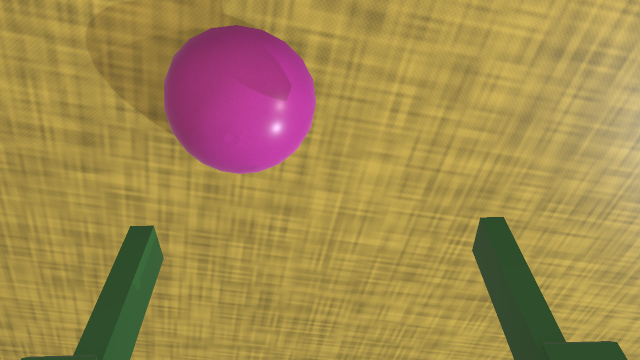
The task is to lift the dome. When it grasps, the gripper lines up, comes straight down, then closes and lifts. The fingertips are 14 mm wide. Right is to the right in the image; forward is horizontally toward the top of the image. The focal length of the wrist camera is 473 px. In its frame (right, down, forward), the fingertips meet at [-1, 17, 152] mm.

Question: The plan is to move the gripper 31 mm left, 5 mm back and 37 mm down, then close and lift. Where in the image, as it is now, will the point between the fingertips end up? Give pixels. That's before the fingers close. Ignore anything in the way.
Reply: [236, 178]

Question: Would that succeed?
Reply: No

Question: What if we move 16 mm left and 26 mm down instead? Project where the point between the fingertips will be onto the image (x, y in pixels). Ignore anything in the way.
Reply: [273, 185]

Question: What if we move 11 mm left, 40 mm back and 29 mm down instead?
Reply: [291, 256]
